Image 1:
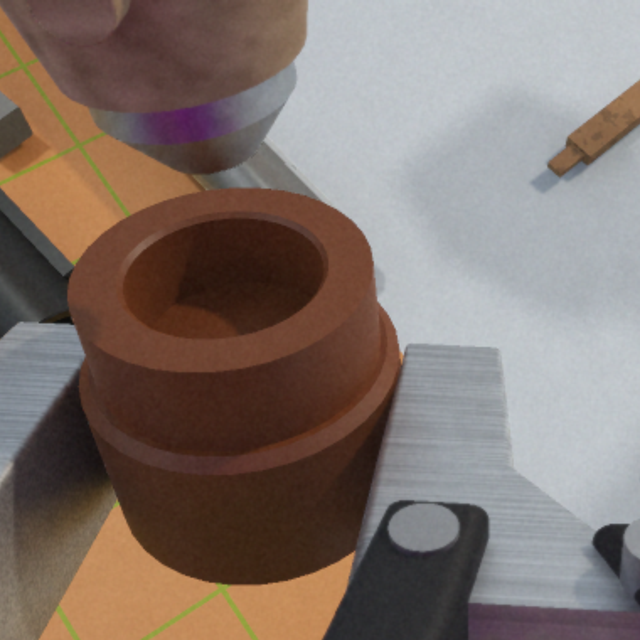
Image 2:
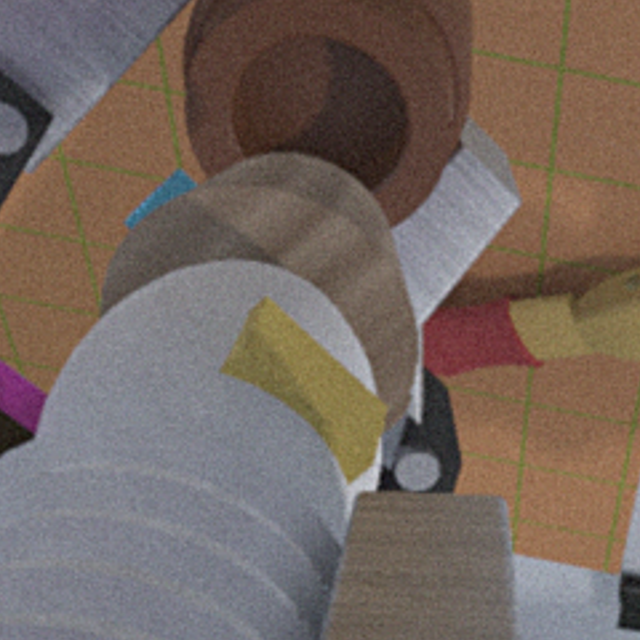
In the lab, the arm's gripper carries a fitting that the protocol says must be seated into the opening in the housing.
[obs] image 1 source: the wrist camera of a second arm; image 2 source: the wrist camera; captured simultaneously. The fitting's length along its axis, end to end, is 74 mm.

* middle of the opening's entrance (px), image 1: [223, 270]
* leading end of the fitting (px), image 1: [213, 148]
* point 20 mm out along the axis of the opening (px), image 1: [168, 19]
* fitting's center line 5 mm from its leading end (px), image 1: [191, 80]
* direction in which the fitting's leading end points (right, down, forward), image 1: [0.07, 0.71, 0.70]
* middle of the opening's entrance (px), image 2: [319, 124]
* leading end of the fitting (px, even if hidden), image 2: [309, 213]
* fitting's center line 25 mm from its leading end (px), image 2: [252, 357]
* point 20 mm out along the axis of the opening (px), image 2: [297, 234]
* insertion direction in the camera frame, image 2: [-0.05, -0.65, 0.76]
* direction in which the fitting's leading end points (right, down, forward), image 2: [0.01, -0.60, 0.80]
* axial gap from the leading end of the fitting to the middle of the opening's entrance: 1.18 cm
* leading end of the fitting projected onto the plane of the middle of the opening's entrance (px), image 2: [321, 150]
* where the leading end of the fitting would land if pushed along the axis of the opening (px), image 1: [241, 285]
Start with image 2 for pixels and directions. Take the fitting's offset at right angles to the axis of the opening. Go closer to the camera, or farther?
Closer.
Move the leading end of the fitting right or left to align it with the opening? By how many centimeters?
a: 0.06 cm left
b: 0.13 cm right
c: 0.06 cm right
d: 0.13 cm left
a
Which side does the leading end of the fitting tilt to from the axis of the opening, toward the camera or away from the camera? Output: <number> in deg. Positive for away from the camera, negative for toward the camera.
3
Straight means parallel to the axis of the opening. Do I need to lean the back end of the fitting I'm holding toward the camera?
No.
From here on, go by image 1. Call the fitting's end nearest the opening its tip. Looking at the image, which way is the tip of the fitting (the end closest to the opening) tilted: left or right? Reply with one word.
right
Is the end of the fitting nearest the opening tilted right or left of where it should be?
right
